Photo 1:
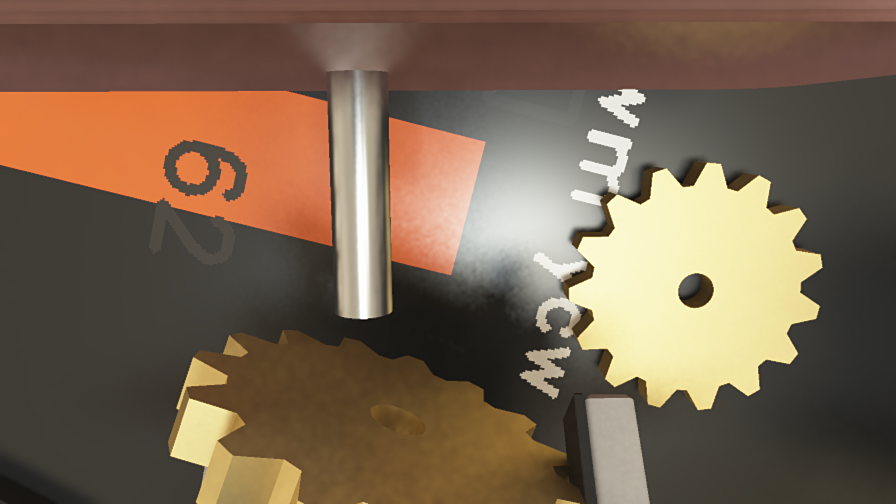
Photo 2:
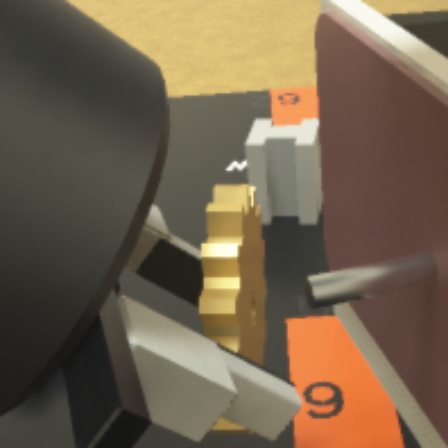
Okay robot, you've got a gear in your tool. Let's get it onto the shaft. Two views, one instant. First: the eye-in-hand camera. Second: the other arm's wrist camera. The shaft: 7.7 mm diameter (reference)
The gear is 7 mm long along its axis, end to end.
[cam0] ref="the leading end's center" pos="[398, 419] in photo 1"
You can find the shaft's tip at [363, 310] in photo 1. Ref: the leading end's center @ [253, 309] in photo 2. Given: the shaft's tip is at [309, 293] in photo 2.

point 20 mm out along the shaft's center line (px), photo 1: [367, 450]
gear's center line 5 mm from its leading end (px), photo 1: [385, 452]
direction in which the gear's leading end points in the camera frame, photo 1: [0.35, -0.92, -0.15]
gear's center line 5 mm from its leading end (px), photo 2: [231, 309]
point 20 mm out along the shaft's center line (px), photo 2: [226, 311]
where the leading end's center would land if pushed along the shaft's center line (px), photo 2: [315, 295]
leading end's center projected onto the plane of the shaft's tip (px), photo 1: [396, 314]
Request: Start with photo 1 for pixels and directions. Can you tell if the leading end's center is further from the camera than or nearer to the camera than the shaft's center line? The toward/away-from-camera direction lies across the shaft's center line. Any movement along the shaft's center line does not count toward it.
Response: nearer
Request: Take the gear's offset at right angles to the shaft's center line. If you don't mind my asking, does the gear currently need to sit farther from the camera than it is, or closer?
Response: farther
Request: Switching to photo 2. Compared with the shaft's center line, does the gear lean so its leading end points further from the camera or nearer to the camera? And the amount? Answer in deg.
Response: nearer, 17°
